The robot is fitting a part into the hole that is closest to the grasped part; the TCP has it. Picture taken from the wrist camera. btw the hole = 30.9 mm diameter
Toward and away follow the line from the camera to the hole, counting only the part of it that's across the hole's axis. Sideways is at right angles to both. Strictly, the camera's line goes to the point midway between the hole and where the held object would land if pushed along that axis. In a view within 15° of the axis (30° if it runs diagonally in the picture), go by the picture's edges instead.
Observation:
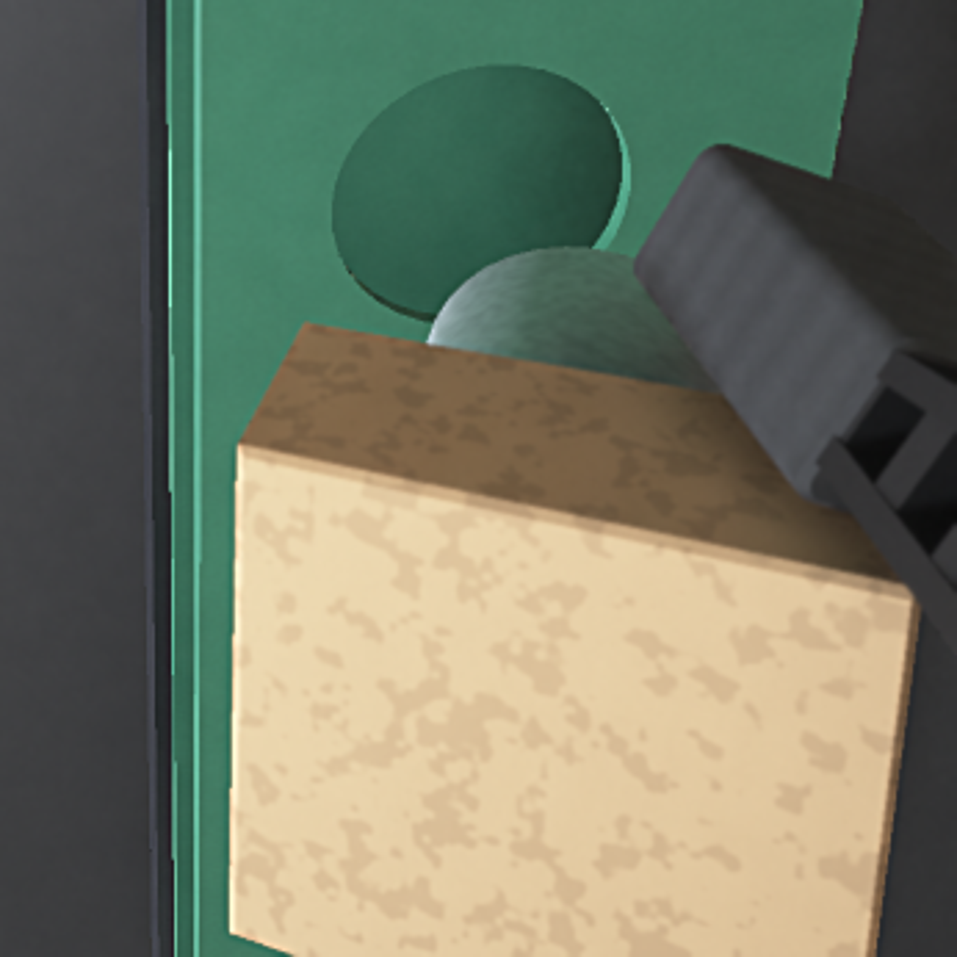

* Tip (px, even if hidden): (586, 387)
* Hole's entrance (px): (480, 199)
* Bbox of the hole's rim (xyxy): [332, 65, 630, 325]
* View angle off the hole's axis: 37°
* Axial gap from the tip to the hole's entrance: 28.5 mm
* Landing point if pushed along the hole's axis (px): (471, 211)
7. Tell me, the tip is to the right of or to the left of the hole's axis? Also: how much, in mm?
1.4 mm left
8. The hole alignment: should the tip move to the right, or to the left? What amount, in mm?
1.4 mm right
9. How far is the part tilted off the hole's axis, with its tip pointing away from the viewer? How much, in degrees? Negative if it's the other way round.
23
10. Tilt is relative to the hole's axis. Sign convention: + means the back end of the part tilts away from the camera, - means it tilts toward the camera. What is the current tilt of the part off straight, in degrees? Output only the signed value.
-23
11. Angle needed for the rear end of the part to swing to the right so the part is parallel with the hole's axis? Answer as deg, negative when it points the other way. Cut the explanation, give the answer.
17
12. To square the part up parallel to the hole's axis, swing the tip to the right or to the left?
Left
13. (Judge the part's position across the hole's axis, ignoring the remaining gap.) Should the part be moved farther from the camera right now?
No
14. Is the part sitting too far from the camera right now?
Yes
